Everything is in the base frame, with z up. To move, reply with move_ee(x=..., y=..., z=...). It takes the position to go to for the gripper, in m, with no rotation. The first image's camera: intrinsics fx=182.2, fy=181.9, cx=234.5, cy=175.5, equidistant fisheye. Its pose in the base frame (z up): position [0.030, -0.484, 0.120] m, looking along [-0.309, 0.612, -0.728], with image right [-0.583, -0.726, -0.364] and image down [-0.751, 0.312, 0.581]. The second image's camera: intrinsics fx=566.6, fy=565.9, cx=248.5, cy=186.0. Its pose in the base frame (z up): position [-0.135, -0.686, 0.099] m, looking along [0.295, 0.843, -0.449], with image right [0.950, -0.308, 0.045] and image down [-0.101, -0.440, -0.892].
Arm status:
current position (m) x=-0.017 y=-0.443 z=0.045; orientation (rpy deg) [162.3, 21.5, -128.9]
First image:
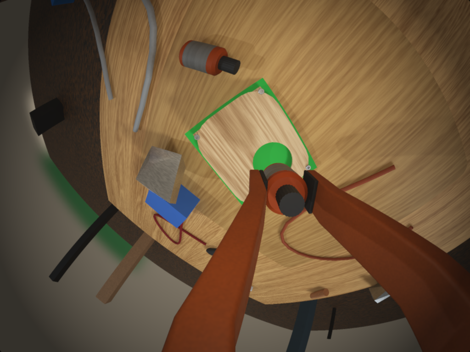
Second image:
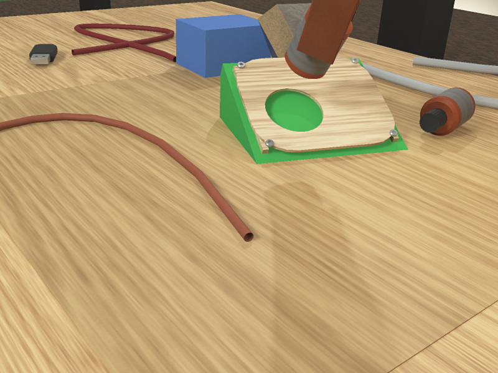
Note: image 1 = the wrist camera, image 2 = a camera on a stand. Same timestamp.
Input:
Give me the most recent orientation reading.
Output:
[162.3, 21.5, -128.9]
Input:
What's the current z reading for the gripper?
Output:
0.045
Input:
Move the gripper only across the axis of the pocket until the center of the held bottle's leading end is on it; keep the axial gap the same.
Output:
move_ee(x=-0.016, y=-0.446, z=0.043)
